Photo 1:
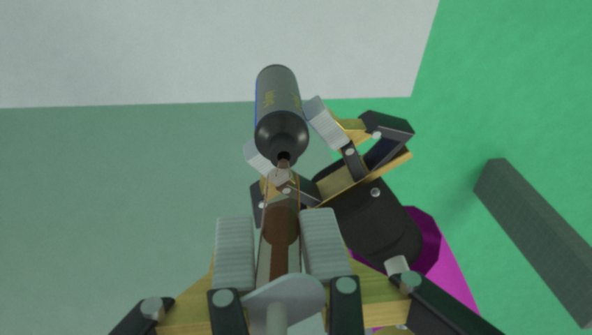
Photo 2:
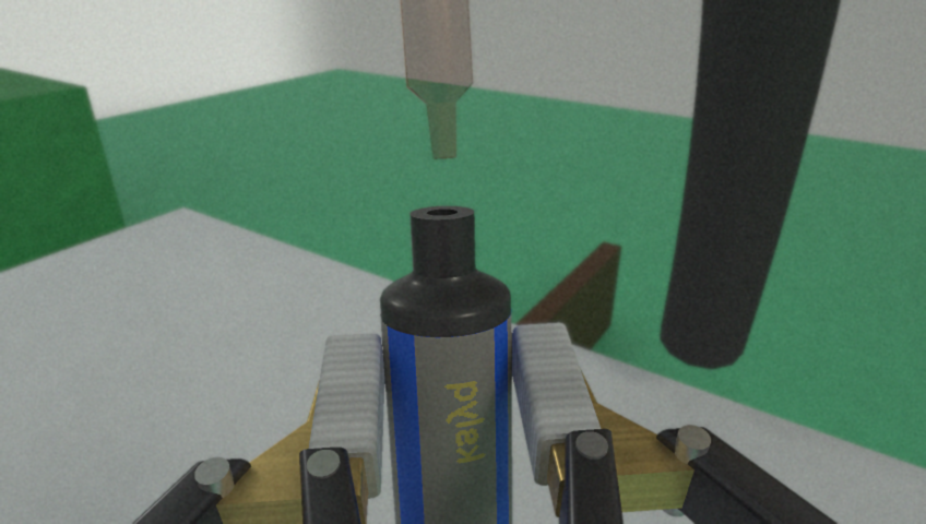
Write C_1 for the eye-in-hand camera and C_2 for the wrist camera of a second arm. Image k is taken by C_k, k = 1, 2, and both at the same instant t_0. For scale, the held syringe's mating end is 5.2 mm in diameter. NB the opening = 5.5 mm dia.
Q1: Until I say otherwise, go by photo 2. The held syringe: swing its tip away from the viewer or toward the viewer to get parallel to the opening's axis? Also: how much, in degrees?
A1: 4.8 degrees away
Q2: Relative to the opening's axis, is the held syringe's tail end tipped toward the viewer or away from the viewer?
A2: Away
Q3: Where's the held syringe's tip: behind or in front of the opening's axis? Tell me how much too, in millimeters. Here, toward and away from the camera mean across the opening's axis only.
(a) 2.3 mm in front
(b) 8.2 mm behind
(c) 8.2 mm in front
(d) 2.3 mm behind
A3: d
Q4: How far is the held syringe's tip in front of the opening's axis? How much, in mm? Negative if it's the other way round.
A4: -2.3
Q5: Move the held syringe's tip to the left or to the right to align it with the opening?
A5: Left
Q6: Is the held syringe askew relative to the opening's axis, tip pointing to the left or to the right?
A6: Right
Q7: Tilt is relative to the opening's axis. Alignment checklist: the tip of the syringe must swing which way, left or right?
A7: left
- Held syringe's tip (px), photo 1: (283,163)
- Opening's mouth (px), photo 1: (283,156)
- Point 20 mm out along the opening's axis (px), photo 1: (286,185)
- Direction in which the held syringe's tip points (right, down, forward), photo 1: [-0.01, -0.48, 0.88]
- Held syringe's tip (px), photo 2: (444,158)
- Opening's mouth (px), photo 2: (442,212)
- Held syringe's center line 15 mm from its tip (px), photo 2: (438,68)
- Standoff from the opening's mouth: 9.2 mm
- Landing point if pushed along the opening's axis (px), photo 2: (446,209)
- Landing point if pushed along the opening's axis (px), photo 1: (282,151)
